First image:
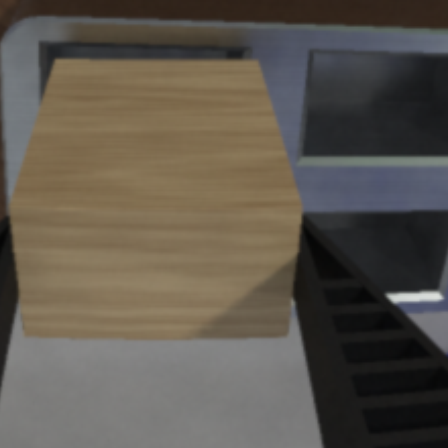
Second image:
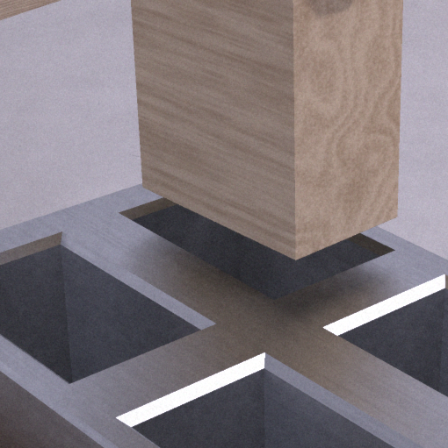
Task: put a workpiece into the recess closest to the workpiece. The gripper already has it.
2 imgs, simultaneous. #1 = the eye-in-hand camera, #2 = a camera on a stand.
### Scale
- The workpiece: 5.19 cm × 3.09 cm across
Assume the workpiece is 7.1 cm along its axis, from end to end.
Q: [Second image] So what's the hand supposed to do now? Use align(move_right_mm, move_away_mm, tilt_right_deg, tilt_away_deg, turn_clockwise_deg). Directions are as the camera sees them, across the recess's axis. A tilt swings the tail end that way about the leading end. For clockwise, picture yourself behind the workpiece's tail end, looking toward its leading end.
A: align(-3.2, 1.7, 0, 0, 2)
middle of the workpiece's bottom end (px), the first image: (156, 113)
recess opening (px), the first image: (143, 105)
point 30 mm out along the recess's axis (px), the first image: (142, 158)
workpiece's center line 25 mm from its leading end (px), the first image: (156, 159)
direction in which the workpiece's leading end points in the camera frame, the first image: [-0.01, -0.35, 0.94]
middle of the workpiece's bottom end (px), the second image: (267, 202)
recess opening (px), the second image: (253, 231)
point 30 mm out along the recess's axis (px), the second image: (251, 108)
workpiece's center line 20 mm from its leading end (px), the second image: (265, 119)
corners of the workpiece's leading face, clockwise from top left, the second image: (142, 188), (243, 152), (397, 217), (295, 261)
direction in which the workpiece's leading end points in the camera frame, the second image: [0.00, 0.88, 0.48]
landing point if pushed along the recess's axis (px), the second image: (267, 234)
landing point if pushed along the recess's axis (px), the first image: (156, 101)
